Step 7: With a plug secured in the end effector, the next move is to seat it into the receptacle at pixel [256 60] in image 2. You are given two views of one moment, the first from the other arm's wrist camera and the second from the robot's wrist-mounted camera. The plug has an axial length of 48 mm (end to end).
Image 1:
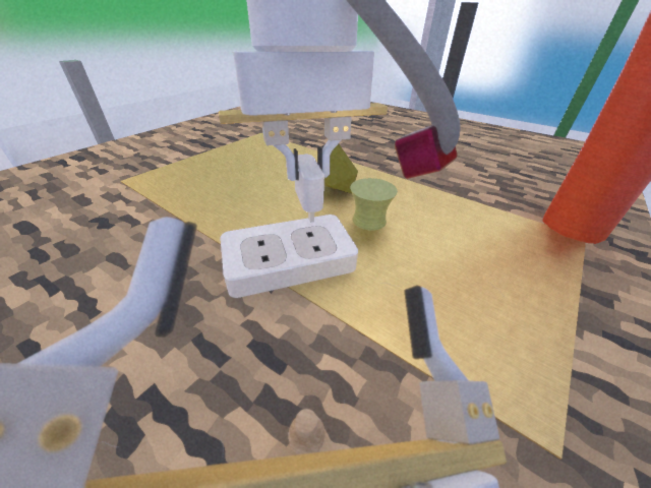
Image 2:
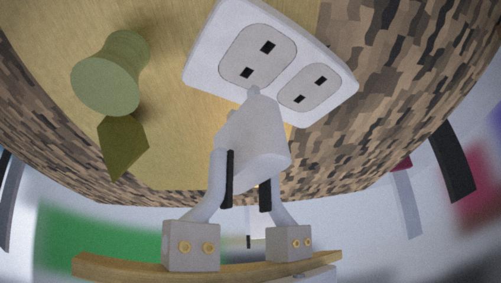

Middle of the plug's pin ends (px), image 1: (308, 213)
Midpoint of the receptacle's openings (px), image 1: (313, 241)
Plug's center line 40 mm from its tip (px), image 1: (308, 174)
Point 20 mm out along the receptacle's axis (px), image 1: (313, 223)
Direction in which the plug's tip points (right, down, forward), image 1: [-0.04, 0.75, 0.66]
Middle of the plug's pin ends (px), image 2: (241, 101)
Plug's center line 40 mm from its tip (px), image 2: (246, 163)
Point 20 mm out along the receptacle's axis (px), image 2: (260, 82)
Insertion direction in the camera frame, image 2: [-0.05, -0.86, 0.51]
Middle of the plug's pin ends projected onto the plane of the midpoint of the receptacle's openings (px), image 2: (240, 79)
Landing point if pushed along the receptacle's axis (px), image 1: (308, 230)

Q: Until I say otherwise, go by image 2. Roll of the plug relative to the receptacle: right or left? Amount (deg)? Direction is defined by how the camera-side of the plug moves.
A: Right, 2 deg

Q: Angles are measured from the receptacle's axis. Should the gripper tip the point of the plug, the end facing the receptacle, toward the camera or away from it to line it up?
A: Toward the camera

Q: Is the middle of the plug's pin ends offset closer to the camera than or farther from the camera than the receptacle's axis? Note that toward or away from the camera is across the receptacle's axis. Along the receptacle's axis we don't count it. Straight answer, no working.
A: Farther

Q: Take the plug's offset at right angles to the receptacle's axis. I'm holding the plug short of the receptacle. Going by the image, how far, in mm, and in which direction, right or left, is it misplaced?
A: 11.0 mm, left
